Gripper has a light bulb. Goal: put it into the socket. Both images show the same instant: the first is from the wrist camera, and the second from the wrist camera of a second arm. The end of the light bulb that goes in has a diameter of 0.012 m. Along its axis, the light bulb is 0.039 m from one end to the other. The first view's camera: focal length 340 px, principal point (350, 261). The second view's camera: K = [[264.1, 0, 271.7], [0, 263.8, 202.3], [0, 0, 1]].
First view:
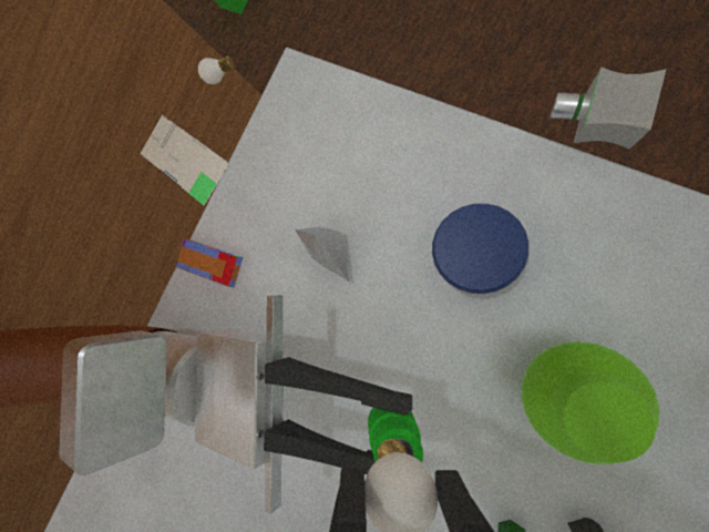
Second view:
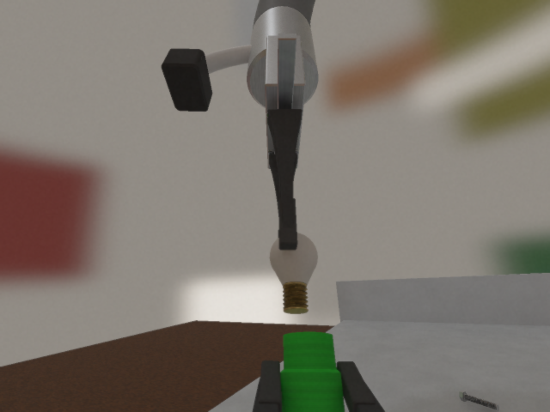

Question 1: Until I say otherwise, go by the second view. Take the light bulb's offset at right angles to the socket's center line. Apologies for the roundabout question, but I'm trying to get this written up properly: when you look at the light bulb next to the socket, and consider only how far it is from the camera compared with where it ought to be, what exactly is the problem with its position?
It's too close to the camera

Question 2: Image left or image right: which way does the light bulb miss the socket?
Image left

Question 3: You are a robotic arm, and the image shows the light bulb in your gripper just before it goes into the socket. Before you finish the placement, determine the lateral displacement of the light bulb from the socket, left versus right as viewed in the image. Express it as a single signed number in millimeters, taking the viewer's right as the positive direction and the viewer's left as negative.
-4.8 mm
